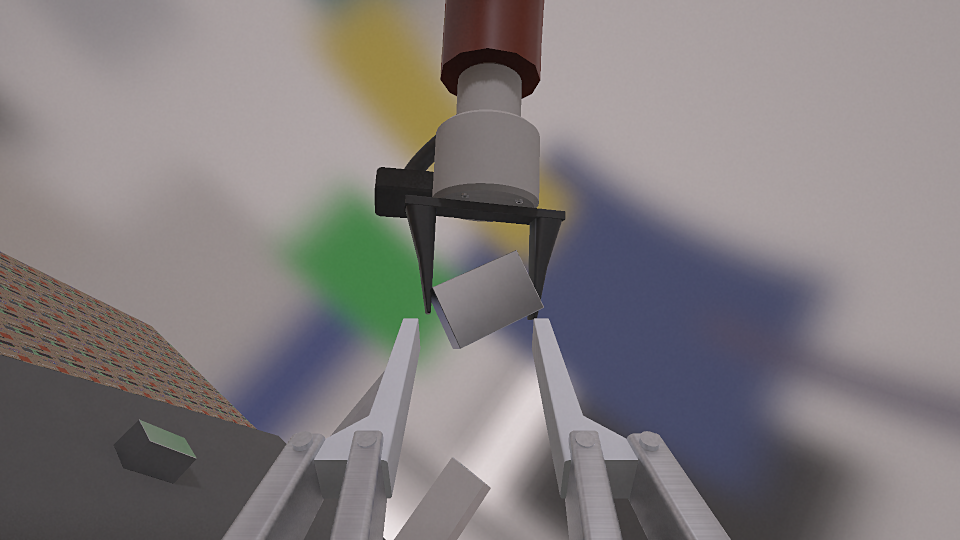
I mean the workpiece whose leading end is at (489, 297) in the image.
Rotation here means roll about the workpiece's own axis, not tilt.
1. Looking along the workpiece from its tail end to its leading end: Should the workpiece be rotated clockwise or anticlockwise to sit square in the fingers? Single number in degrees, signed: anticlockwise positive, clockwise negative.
27.9
